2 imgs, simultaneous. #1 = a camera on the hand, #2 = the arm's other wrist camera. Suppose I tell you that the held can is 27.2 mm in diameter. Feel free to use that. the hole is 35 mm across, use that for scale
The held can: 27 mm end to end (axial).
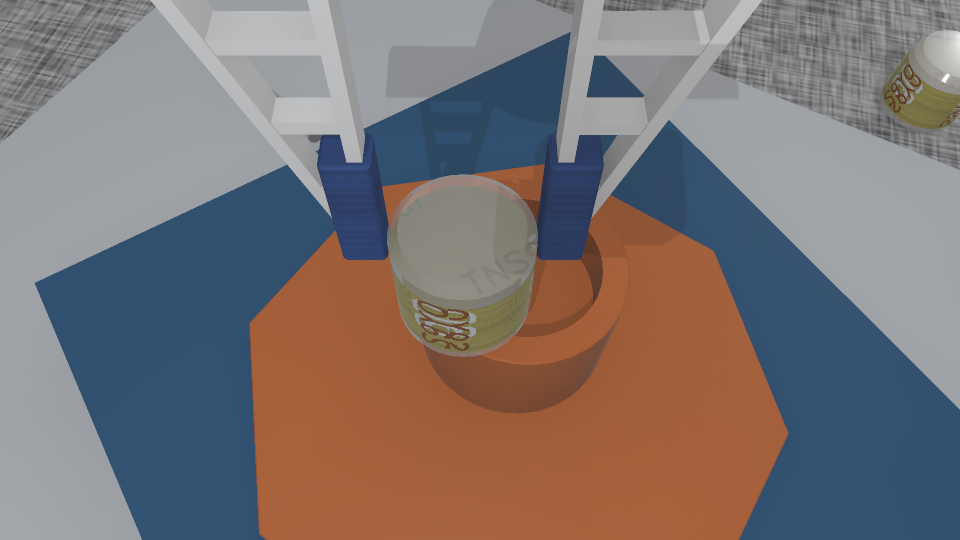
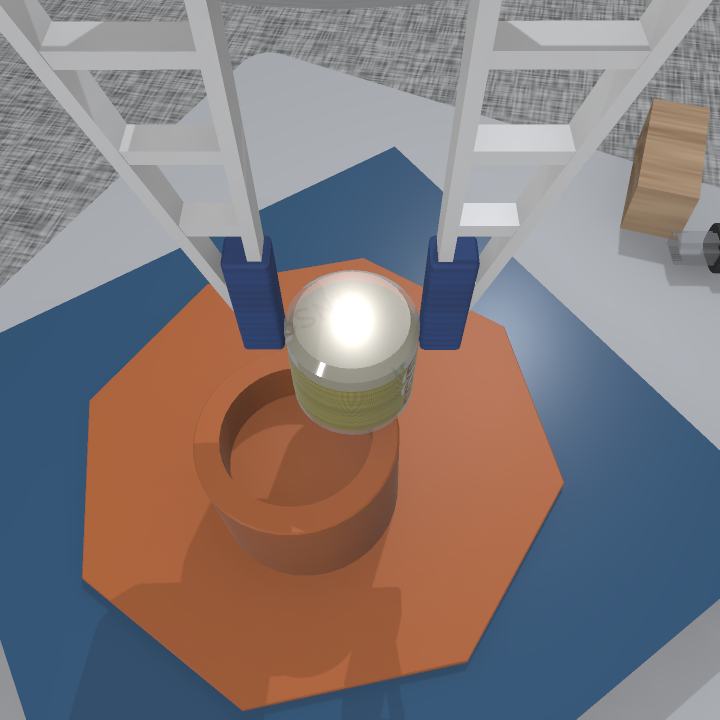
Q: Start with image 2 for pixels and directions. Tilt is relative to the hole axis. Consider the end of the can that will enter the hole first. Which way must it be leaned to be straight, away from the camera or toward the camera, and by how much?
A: Toward the camera, 2°

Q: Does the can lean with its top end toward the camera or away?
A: toward

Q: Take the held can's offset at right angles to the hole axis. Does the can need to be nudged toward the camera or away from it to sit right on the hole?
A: Toward it

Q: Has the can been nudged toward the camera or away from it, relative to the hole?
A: Away from it

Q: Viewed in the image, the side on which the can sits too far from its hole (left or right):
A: Right

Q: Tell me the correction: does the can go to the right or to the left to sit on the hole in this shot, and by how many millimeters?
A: To the left, 14.8 millimeters
